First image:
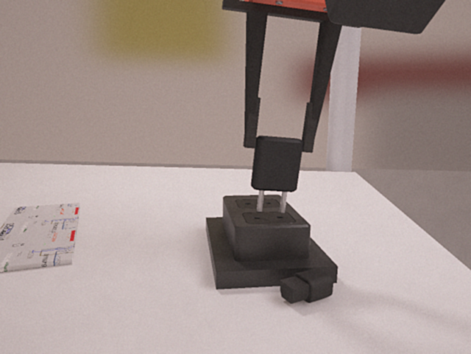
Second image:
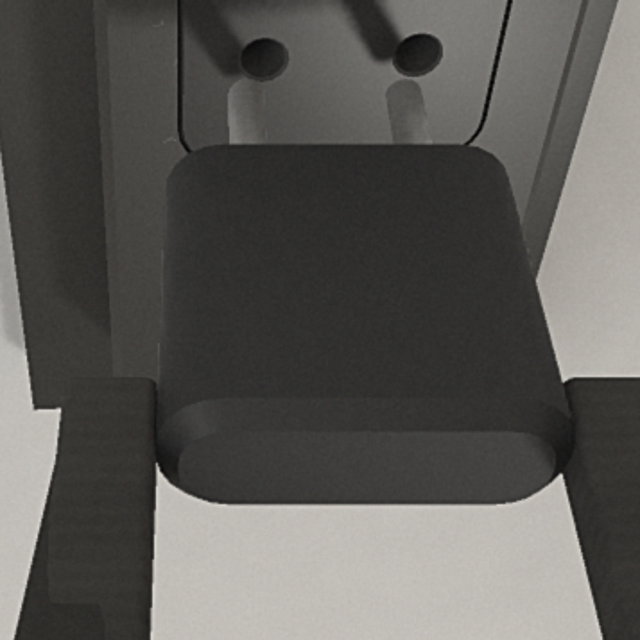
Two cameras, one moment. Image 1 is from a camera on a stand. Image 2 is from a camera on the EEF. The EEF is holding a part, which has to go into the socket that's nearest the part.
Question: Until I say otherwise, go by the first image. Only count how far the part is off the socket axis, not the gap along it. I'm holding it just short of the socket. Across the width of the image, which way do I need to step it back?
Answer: To the left.
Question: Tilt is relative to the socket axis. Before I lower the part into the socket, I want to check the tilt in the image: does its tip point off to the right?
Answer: No
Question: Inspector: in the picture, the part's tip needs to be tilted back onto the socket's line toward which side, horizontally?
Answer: Right
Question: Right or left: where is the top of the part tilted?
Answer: right
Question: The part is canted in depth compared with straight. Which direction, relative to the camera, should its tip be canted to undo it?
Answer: Toward the camera
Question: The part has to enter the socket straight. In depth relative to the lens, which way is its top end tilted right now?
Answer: Toward the lens
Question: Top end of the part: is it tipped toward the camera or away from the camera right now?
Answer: toward
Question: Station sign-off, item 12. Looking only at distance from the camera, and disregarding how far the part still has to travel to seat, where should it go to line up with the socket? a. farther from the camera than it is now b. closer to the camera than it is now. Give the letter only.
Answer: b
